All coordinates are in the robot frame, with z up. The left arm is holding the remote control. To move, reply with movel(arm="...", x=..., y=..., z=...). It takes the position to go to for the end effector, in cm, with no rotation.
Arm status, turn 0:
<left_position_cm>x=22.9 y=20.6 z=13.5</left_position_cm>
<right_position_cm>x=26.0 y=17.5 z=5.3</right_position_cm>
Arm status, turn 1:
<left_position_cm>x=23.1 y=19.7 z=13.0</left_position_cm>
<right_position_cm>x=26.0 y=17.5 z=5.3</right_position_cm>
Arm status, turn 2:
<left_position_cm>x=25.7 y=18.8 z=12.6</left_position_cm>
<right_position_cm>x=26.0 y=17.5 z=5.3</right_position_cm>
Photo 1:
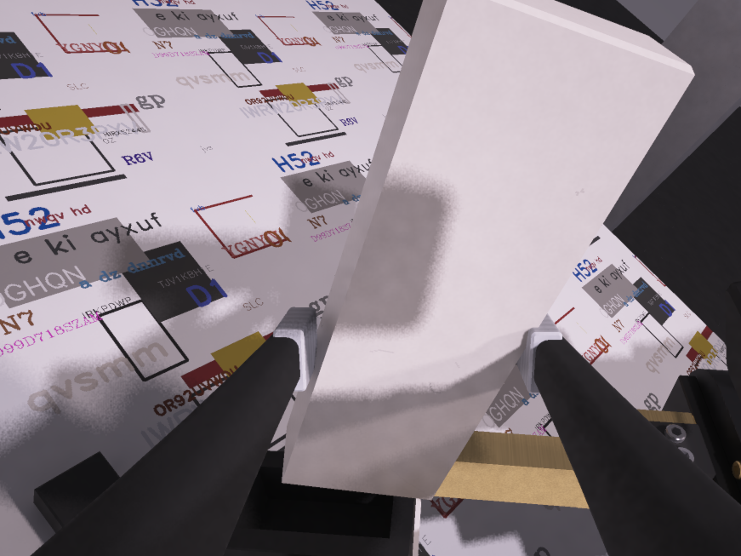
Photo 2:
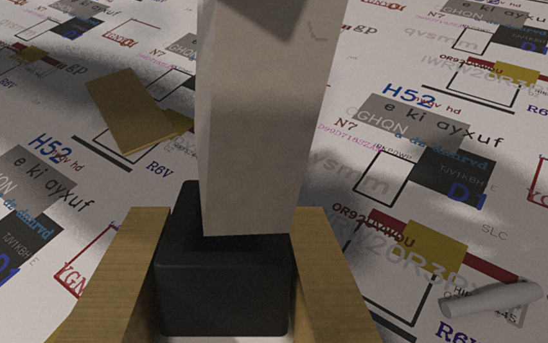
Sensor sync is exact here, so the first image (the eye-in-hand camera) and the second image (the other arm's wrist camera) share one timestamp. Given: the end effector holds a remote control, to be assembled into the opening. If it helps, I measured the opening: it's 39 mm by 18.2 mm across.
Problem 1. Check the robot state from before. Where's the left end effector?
x=25.7 y=18.8 z=12.6
